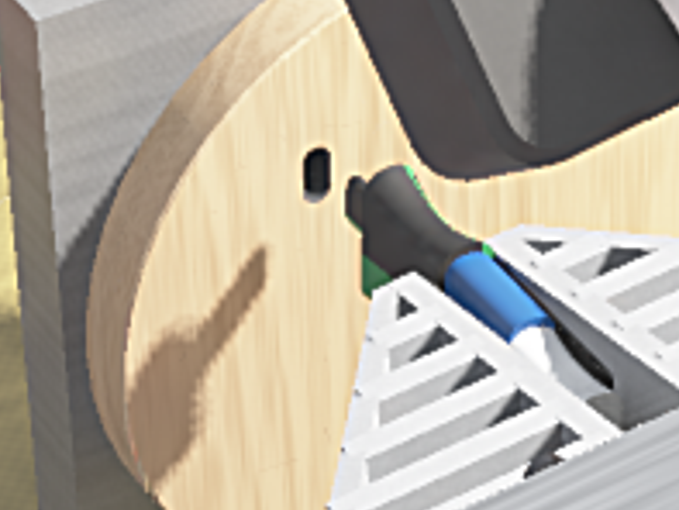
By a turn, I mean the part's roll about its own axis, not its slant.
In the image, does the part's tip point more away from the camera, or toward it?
Away
